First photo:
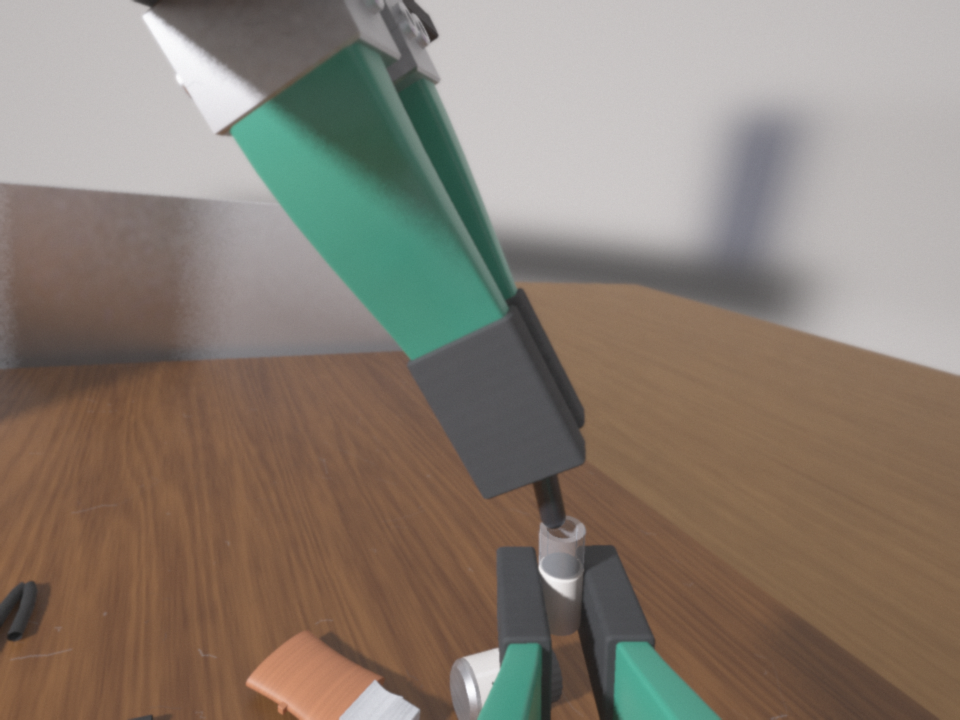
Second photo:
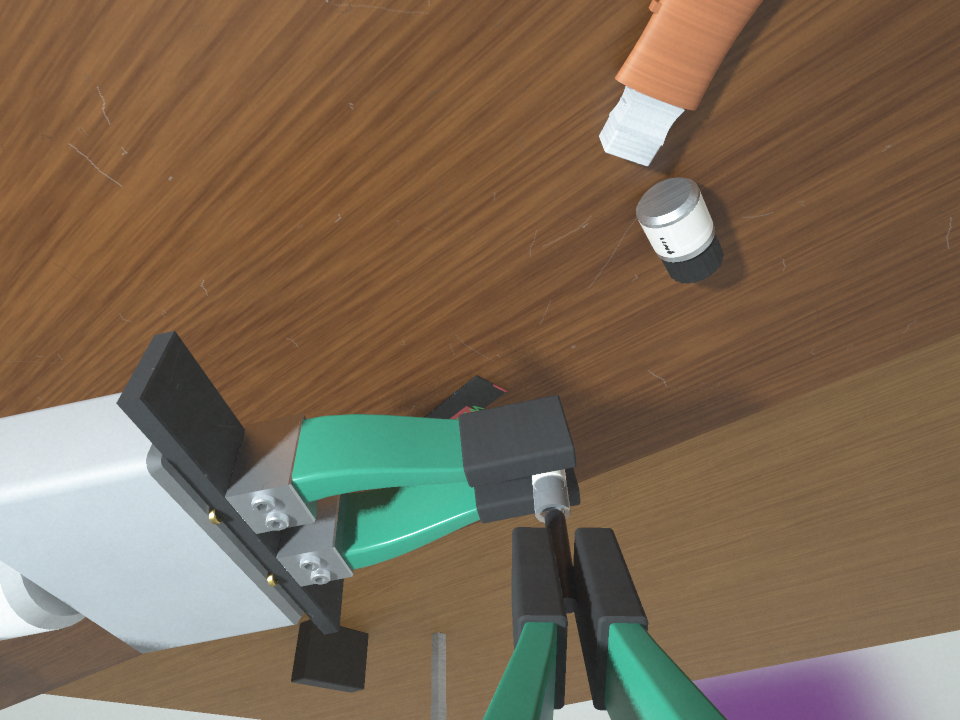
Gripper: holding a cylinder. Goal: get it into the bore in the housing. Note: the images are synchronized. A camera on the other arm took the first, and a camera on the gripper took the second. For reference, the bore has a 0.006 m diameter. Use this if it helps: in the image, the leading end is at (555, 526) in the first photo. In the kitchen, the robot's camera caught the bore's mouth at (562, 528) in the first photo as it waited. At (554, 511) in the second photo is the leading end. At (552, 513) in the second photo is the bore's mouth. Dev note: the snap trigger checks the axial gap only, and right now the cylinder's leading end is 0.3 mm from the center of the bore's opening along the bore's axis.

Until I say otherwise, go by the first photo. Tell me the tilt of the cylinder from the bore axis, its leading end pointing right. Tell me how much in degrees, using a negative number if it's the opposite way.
+12
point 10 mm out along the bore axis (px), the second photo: (556, 549)
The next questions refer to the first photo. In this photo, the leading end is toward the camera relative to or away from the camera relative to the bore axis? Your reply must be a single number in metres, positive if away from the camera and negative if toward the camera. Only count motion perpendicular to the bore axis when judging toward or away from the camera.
+0.0002
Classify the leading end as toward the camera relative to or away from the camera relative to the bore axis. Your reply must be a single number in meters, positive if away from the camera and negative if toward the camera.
+0.0002
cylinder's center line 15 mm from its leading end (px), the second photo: (560, 559)
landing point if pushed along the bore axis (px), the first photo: (555, 527)
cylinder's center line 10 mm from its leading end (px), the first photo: (546, 483)
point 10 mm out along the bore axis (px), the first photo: (564, 485)
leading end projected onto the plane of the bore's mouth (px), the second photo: (553, 510)
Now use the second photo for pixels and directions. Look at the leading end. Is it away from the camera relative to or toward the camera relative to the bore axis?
toward
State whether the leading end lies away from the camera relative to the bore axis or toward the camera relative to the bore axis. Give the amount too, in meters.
0.0014 m toward
